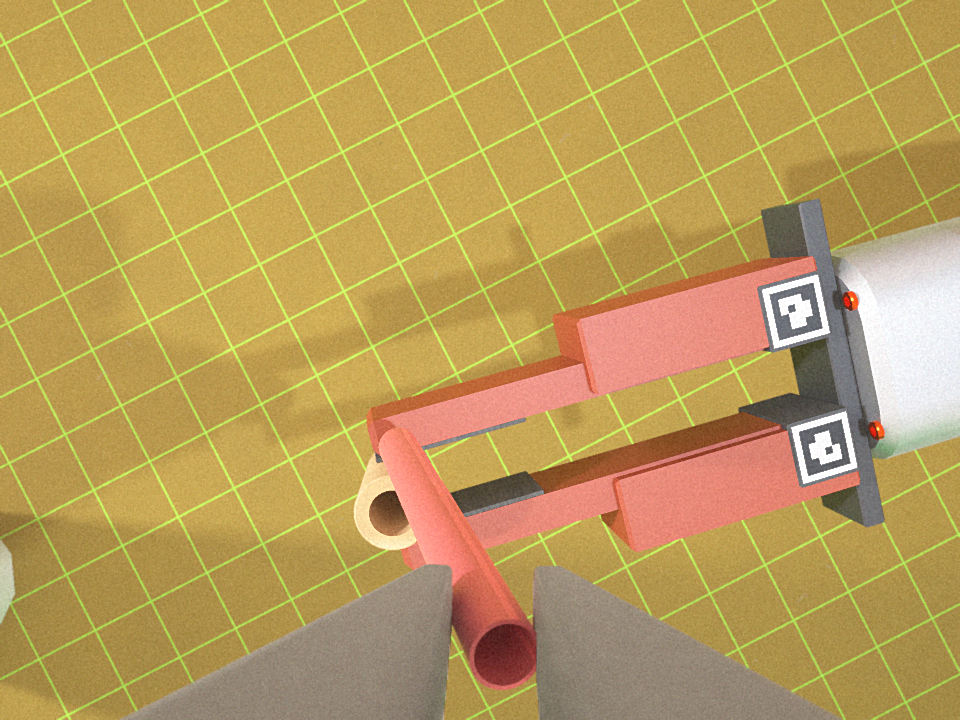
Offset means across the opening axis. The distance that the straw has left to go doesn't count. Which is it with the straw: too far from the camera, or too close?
Too close to the camera, 16.0 mm.

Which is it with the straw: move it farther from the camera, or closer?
Move it farther from the camera, 16.0 mm.

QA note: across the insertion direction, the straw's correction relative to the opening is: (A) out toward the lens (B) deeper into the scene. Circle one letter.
B

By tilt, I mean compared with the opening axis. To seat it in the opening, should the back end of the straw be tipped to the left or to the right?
left

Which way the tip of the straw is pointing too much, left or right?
It points too much to the left.
